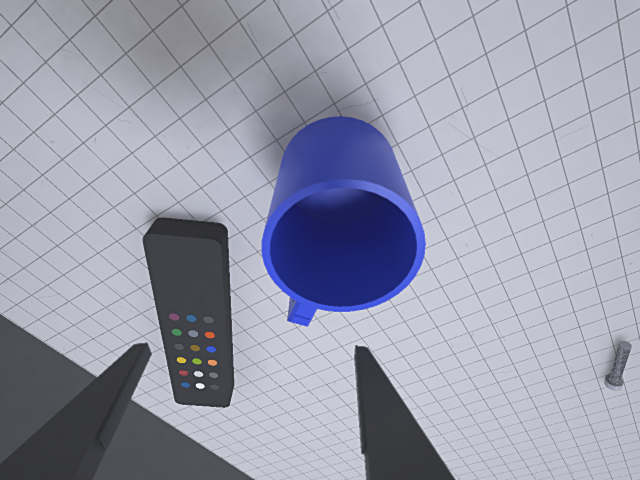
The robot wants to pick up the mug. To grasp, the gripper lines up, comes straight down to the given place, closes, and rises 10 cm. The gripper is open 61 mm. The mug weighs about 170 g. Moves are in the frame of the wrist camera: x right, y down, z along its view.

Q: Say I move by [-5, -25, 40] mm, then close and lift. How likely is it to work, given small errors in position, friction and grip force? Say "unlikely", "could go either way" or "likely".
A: unlikely
